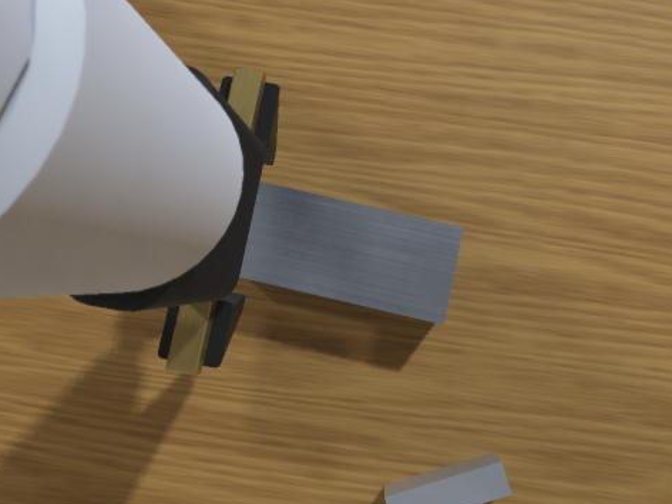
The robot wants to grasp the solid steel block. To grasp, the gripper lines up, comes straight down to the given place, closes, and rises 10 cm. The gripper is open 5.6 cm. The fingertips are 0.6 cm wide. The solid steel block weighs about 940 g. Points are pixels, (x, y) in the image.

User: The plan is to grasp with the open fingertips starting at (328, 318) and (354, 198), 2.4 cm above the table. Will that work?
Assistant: Yes.
